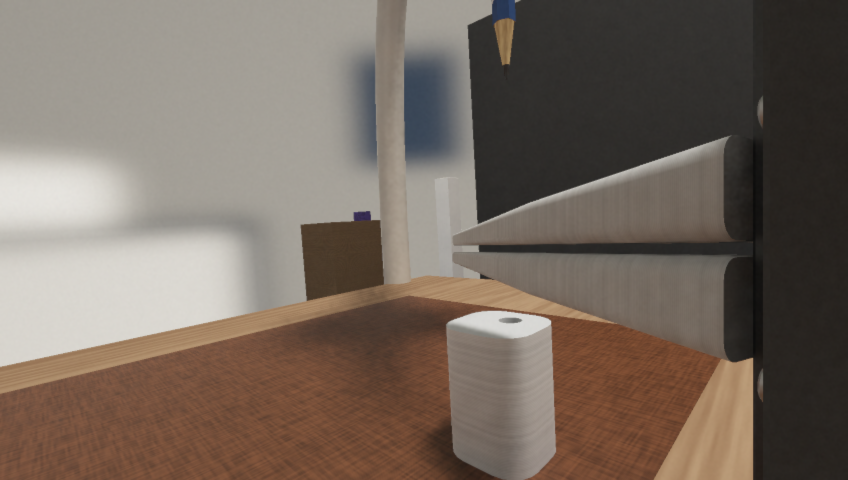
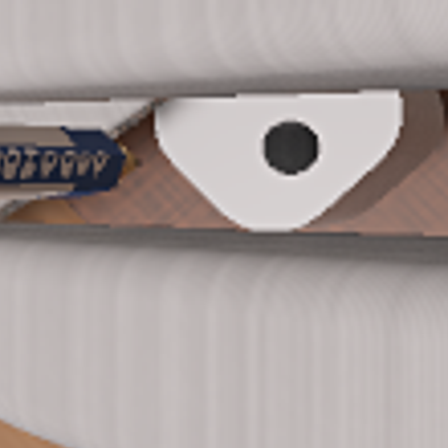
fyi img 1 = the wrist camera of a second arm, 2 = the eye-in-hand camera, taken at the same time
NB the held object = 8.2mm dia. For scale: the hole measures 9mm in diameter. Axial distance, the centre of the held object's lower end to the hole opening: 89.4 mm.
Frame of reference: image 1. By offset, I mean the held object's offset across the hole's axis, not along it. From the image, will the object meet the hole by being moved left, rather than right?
Yes
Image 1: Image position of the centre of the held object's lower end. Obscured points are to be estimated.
(506, 79)
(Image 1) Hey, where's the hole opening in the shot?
(510, 320)
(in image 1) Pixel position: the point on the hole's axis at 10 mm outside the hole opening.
(509, 294)
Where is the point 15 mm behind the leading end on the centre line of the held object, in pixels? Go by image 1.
(504, 36)
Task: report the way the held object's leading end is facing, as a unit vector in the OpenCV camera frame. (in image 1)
[0.06, 1.00, 0.07]
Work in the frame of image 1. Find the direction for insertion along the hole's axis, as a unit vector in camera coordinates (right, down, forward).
[0.06, 1.00, 0.07]
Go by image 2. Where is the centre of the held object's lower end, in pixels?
(138, 162)
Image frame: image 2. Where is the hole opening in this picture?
(290, 147)
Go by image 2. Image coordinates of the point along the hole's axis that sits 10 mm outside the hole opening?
(277, 147)
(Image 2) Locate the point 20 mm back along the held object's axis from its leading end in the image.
(90, 162)
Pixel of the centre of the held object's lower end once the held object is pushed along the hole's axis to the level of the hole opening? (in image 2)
(288, 162)
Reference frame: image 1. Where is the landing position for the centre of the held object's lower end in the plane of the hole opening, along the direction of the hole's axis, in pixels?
(516, 320)
